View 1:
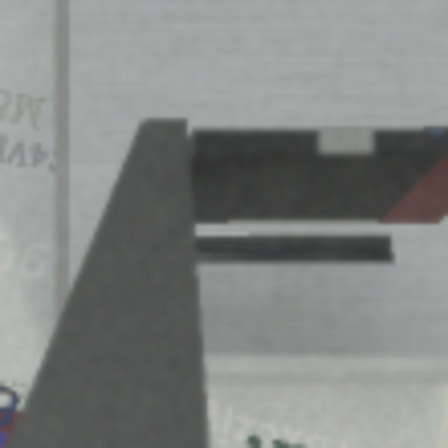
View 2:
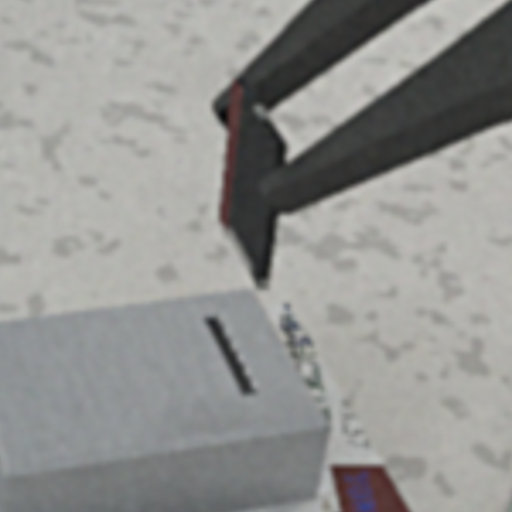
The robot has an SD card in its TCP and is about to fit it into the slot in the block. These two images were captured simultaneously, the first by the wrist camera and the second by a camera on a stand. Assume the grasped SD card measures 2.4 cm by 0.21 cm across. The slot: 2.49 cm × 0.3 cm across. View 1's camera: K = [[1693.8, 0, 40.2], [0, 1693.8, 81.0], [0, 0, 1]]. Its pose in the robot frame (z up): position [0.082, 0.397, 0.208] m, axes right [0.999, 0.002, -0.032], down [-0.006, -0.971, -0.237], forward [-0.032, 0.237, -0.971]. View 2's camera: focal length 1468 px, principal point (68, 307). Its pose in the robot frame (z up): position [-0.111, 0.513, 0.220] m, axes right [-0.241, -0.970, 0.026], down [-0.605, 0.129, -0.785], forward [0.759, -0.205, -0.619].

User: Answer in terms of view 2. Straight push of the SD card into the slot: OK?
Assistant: Yes. It's lined up and straight, so push it straight in.
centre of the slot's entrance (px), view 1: (273, 248)
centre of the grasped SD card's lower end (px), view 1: (305, 213)
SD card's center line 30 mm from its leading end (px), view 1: (353, 146)
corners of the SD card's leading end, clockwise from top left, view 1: (173, 202), (436, 201), (437, 224), (174, 225)
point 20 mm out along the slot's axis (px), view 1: (295, 219)
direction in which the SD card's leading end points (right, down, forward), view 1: [0.03, 0.24, 0.97]
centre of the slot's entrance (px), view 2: (230, 353)
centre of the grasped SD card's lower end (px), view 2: (242, 253)
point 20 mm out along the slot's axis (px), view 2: (239, 275)
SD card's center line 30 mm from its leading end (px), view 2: (258, 119)
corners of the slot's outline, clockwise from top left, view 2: (203, 317), (217, 315), (257, 392), (243, 394)
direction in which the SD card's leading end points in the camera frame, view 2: [-0.02, 0.78, 0.62]
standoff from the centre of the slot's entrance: 25 mm
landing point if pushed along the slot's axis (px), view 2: (230, 352)
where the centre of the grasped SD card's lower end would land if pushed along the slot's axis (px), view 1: (277, 251)

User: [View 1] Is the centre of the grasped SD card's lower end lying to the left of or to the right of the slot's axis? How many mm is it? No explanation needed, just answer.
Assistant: 0 mm
